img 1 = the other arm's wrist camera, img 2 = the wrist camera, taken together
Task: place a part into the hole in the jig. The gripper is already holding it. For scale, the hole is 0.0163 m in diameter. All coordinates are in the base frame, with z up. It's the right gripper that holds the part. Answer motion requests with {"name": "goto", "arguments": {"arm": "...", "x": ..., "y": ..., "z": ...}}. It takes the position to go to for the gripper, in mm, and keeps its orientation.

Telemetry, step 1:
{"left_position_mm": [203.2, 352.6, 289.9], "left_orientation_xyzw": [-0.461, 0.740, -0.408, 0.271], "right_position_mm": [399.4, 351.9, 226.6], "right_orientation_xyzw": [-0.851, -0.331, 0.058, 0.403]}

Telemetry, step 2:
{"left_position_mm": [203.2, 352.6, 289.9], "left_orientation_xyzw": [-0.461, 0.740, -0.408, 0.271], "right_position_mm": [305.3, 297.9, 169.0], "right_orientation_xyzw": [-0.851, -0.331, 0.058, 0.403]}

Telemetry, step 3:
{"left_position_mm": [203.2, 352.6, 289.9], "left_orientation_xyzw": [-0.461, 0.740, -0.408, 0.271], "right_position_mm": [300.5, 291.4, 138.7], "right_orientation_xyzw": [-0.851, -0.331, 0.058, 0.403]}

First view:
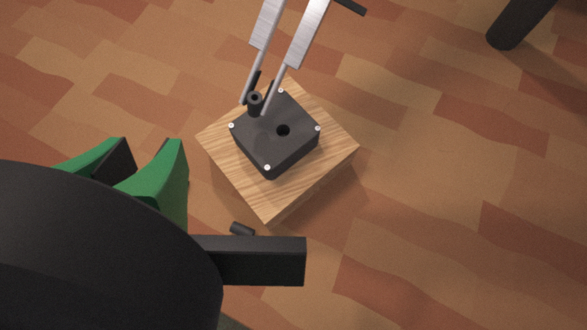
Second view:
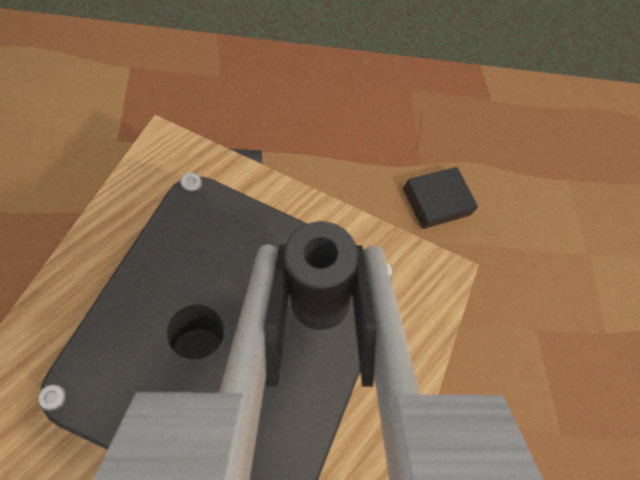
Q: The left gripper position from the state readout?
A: [203.2, 352.6, 289.9]
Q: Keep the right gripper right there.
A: {"name": "goto", "arguments": {"arm": "right", "x": 300.5, "y": 291.4, "z": 138.7}}
